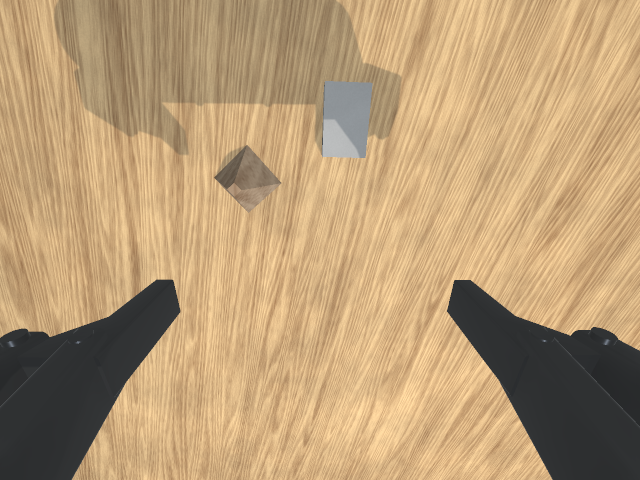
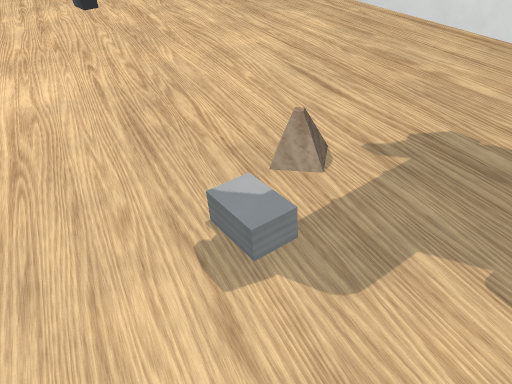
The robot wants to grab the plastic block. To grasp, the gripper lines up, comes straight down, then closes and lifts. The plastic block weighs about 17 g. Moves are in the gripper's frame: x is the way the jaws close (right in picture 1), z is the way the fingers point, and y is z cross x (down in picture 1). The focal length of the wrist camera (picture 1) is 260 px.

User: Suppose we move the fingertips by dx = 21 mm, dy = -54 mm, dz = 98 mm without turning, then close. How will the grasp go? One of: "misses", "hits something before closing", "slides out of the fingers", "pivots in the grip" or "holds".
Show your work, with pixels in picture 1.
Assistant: Open fingertips: (271, 133) and (425, 134)
Their height above the table: 4 mm
Way in: clear.
The fingers overlap it by 14 mm from their tips.
Width at the pads: 25 mm
Once gripped, the pads press on it head-on.
Weight: about 17 g
Center of mass: (344, 122), 6 mm horizontally from the middle of where it's gripped
The pads can hold that.
Answer: holds

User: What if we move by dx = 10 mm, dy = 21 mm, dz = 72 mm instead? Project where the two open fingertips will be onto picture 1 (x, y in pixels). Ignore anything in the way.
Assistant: (254, 259) and (405, 259)
